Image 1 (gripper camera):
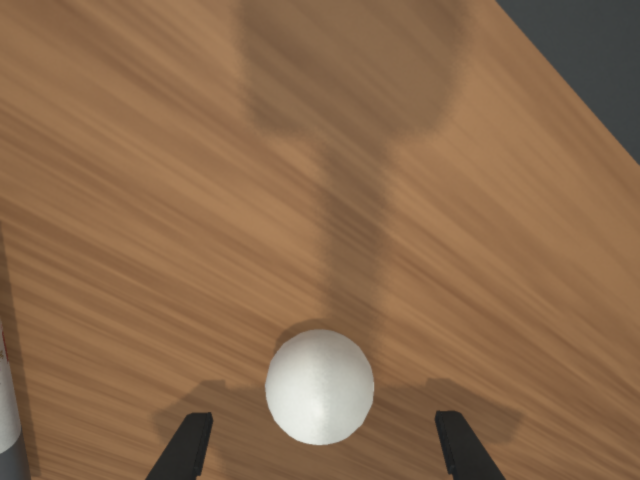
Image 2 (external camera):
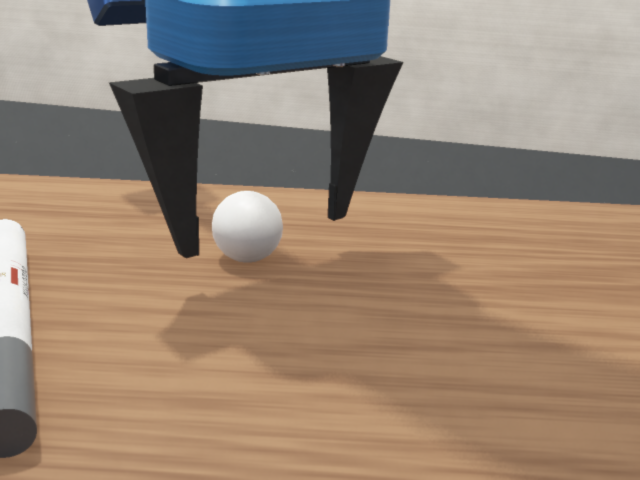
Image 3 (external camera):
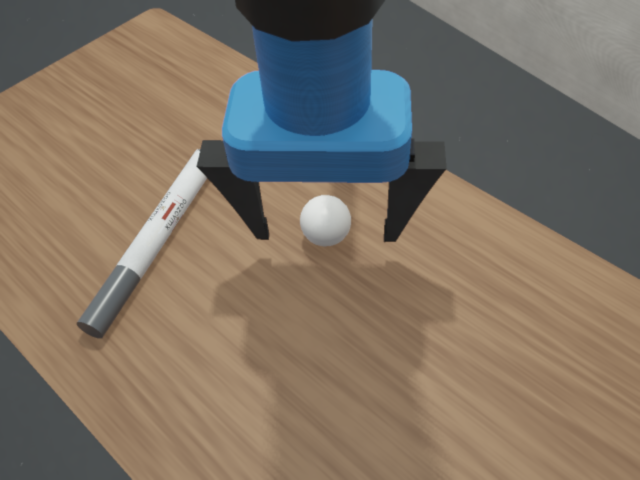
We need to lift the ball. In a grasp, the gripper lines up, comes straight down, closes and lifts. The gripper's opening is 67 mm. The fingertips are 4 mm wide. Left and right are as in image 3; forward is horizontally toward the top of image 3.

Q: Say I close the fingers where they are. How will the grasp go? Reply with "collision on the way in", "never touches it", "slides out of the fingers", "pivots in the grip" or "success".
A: slides out of the fingers
